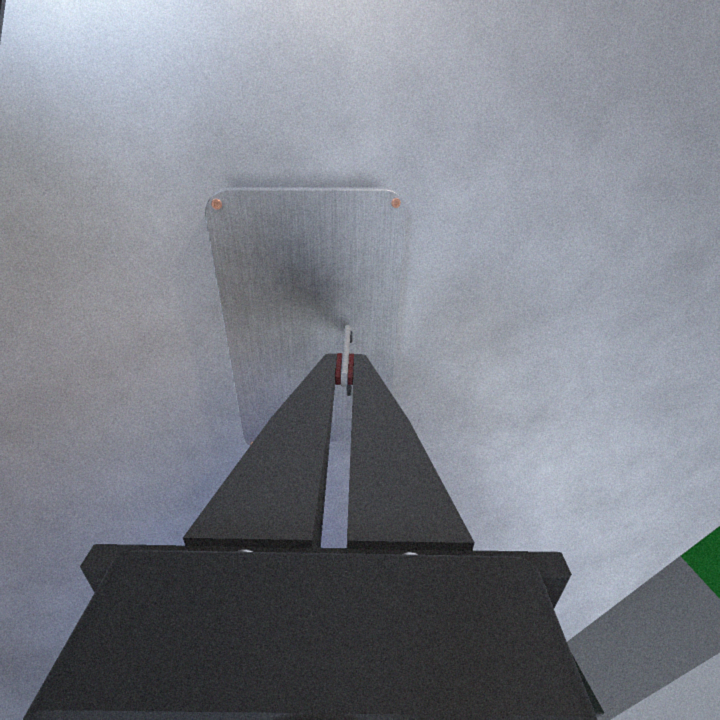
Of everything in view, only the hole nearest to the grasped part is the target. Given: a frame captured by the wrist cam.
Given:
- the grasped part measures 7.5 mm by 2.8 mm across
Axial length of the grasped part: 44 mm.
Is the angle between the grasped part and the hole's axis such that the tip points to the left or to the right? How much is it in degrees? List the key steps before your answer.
Tip at [347, 331]
30 mm back along its center line: [345, 362]
If it were straight, that would be at [357, 362]
The difference has a component of 11.8 px to the left
At about 2.25 px/mm, that's 11.8 / 2.25 = 5.2 mm
Its rear end leans asin(5.2 / 30) = 10° that way, so its tip points to the right
Final answer: right, 10 deg
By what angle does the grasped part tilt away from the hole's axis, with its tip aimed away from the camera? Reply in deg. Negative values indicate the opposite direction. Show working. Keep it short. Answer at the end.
Tip at [347, 331]
30 mm back along its center line: [345, 362]
If it were straight, that would be at [357, 362]
The difference has a component of 3.6 px nearer to the camera
At about 1.88 px/mm, that's 3.6 / 1.88 = 1.9 mm
Its rear end leans asin(1.9 / 30) = 4° that way, so its tip points further from the camera
Final answer: 4
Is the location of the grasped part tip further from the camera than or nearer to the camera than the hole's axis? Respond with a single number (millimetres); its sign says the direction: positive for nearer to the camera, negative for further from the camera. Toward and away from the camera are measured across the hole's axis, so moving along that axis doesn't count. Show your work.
Tip at [347, 331], hole at [349, 336]
Gap along the axis ≈ 2.6 mm
Pushed straight in, it lands at [346, 329]
Its miss has a component of 8.2 px nearer to the camera
Scale that way ≈ 1.69 px/mm
Offset = 8.2 / 1.69 = 4.9 mm
Final answer: 4.9
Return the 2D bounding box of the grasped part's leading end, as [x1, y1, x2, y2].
[344, 324, 350, 338]
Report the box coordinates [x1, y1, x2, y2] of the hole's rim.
[346, 330, 352, 343]
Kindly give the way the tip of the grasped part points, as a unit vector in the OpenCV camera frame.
[0.00, -0.51, 0.86]
